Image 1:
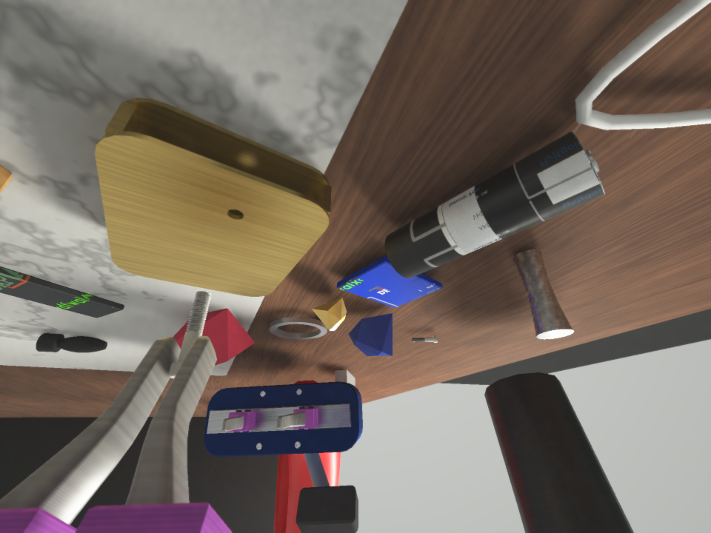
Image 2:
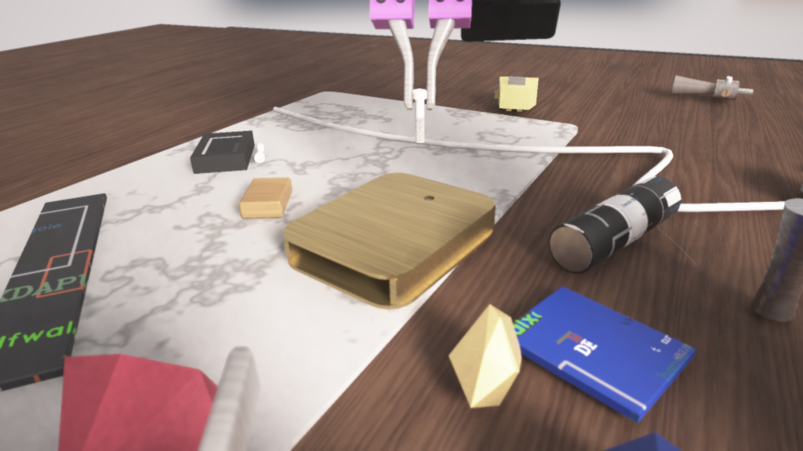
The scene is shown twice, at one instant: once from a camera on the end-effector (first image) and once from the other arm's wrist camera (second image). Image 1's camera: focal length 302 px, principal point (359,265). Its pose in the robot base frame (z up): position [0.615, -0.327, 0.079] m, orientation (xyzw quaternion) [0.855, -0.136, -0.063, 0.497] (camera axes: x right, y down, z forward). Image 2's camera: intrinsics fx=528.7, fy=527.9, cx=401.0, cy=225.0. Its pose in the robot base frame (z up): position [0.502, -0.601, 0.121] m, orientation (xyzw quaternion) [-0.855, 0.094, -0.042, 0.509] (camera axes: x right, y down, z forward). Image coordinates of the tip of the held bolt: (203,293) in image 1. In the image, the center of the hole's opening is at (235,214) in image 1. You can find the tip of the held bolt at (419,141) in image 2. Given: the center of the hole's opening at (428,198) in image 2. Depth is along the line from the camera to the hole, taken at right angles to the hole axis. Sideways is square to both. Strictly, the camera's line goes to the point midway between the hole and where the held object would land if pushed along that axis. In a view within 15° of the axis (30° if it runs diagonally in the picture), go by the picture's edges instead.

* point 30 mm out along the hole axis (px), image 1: (215,301)
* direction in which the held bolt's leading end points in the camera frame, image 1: [-0.03, -0.87, 0.50]
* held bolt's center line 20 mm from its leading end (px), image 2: (419,95)
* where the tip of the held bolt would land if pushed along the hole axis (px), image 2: (420,198)
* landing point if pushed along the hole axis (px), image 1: (223,215)
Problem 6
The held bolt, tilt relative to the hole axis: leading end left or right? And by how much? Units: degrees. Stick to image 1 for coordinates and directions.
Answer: 0°
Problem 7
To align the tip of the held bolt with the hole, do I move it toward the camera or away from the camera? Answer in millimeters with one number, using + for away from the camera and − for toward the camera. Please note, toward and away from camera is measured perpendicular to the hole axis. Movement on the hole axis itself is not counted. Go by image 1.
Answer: -2
